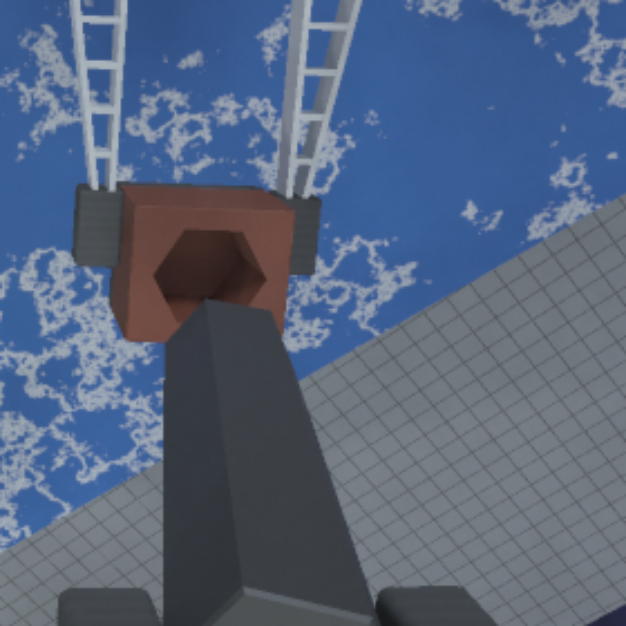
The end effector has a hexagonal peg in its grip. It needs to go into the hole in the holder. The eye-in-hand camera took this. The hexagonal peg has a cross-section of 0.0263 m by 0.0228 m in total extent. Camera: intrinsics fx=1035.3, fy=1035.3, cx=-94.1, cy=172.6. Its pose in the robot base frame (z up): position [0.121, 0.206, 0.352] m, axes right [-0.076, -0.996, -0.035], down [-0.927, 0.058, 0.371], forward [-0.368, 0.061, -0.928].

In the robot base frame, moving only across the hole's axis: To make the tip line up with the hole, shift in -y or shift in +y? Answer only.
-y
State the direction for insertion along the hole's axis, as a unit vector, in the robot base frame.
[-0.19, 0.00, -0.98]
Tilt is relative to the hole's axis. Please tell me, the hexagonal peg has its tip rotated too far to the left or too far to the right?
Too far to the right.
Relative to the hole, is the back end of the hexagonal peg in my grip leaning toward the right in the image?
No
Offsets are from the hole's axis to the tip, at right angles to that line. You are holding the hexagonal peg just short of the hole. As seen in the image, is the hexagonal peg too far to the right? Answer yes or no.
No
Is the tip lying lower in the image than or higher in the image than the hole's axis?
lower
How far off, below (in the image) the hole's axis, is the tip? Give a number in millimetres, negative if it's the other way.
8
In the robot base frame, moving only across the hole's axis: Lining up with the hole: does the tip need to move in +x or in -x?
+x
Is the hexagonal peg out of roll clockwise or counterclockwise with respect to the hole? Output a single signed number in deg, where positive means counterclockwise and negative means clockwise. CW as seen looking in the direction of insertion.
-5
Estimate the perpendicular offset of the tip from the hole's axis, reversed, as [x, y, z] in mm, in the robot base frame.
[7.7, -3.3, -1.5]
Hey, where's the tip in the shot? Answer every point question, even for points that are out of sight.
(228, 355)
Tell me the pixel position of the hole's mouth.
(209, 277)
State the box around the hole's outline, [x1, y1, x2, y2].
[155, 229, 263, 325]
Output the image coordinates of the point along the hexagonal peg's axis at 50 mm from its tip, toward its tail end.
(245, 459)
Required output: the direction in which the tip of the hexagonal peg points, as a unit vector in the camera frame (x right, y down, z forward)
[0.24, -0.17, 0.96]
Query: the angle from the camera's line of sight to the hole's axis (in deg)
21°
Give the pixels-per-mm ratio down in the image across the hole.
4.1
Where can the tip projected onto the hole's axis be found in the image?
(243, 318)
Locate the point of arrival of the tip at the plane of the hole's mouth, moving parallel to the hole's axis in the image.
(196, 310)
